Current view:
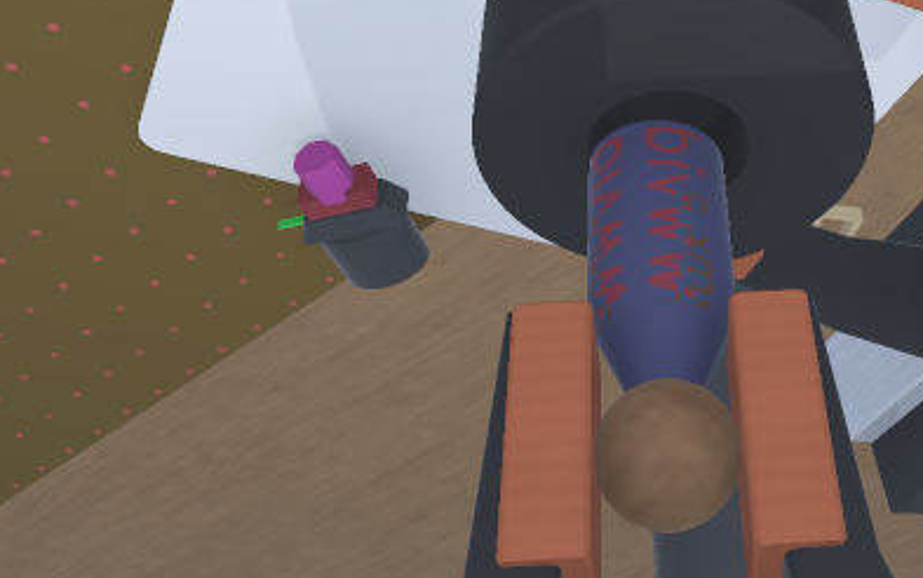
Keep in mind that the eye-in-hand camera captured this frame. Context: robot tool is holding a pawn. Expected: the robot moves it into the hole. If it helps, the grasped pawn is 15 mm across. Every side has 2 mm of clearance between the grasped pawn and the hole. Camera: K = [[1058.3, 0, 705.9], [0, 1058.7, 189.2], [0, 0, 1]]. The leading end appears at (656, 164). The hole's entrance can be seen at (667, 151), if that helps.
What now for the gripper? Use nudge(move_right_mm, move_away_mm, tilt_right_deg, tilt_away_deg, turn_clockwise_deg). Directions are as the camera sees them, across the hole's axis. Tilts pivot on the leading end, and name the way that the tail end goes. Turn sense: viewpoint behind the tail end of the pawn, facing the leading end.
nudge(1.4, 1.2, 0, 0, 0)
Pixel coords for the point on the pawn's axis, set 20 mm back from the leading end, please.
(662, 310)
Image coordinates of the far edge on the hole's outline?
(670, 205)
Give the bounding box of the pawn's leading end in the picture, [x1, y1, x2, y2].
[593, 120, 717, 205]
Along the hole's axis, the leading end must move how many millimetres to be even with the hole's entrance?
3.1 mm
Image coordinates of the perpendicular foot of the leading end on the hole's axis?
(668, 171)
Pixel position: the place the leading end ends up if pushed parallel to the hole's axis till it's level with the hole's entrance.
(655, 145)
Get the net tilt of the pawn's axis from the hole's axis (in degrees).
0
